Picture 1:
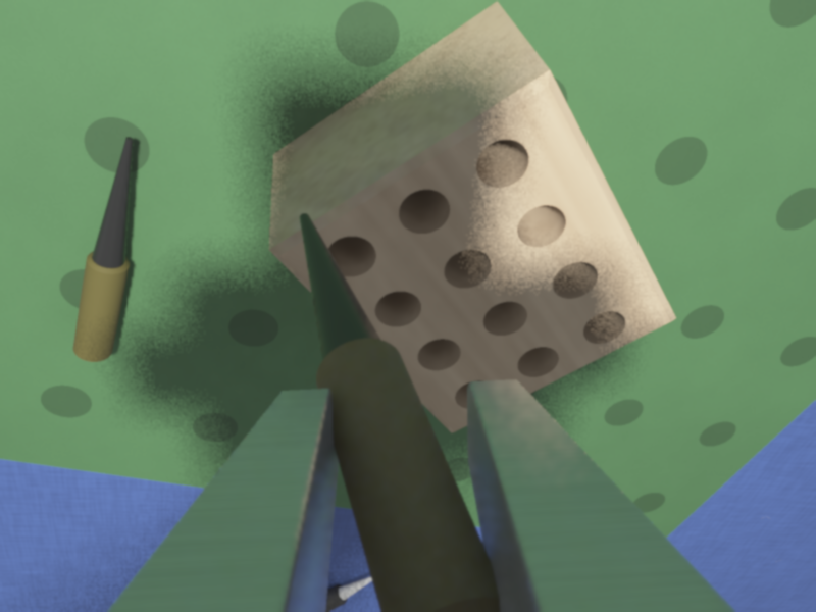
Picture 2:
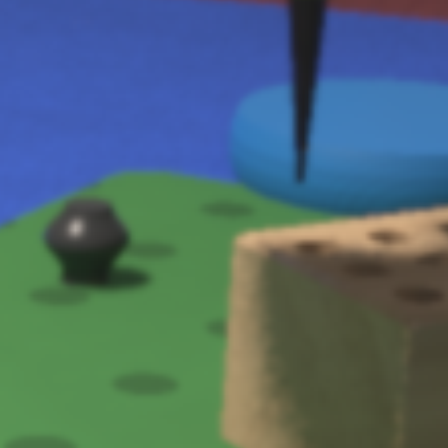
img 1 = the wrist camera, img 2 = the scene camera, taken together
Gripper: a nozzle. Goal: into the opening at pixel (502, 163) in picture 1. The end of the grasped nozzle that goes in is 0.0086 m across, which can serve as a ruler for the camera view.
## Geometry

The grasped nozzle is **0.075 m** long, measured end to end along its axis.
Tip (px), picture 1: x=304, y=217
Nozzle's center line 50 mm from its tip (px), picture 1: x=381, y=433
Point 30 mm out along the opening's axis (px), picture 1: x=542, y=245
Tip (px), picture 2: x=299, y=182
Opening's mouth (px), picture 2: x=319, y=246
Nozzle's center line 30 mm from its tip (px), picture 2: x=306, y=36
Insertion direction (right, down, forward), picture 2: [-0.08, 0.99, 0.10]
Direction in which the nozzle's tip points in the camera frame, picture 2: [-0.04, 1.00, -0.06]
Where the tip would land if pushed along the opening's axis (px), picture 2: x=292, y=300
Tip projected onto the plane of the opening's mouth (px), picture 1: x=302, y=150
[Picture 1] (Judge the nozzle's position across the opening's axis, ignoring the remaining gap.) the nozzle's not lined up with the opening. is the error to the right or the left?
to the left
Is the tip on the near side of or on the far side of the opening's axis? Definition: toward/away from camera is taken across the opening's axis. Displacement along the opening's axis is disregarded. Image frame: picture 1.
Near side
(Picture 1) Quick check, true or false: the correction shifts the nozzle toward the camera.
False
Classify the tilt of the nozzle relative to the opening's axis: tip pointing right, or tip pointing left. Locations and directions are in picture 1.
Left
